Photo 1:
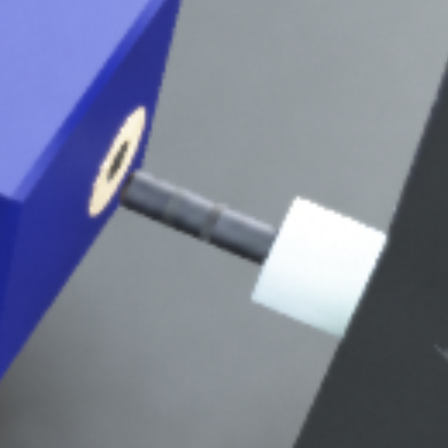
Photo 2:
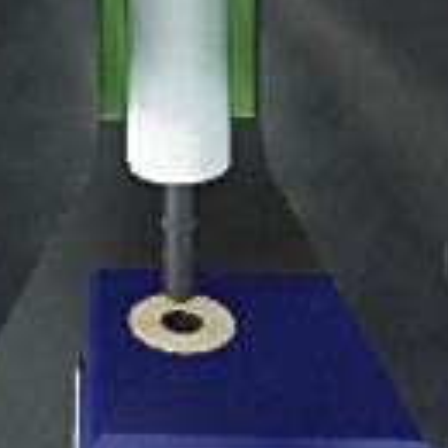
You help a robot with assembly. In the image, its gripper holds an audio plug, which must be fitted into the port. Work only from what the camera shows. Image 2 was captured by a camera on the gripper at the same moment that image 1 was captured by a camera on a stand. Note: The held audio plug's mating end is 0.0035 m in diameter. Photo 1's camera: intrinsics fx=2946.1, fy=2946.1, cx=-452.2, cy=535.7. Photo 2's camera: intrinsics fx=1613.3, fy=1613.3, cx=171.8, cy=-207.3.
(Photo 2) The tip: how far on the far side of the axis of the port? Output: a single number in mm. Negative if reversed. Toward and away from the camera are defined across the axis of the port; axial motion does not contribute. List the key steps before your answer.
Photo 2: tip at [181, 297], port at [182, 322]
Photo 1: tip at [124, 185], port at [117, 161]
Let g be the gap along the axis, d the offset away from photo 2's camera, and s the offset to the right in photo 2
s ≈ -0.3 mm
In photo 2 it looks 2.3 mm out along the axis: 0.85 g + 0.53 d = 2.3
In photo 1 it looks 1.6 mm across the axis (down is positive): 0.72 d + 0.69 s = 1.6
Solving: g = 1.1 mm, d = 2.5 mm
=> 2.5
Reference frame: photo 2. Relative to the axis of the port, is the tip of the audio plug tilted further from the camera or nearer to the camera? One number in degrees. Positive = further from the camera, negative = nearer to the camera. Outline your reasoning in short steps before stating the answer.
If it were straight, the audio plug would be seen about 59° from end-on
It's seen about 62° from end-on
Its back end leans 62 - 59 = 3° further from the camera, so its tip points nearer to the camera
=> -3
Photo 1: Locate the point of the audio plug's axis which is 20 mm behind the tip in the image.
[340, 277]
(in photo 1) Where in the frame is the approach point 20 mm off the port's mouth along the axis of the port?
[330, 256]
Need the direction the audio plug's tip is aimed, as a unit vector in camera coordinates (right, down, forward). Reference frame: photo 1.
[-0.88, -0.42, 0.23]
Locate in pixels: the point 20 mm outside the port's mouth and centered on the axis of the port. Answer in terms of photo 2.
[196, 129]
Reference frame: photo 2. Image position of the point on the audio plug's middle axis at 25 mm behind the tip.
[178, 51]
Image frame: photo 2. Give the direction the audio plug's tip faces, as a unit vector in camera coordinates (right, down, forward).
[0.01, 0.98, 0.19]
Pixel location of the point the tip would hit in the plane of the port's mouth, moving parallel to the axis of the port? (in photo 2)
[180, 307]
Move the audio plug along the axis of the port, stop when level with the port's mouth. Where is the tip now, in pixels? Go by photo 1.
[113, 180]
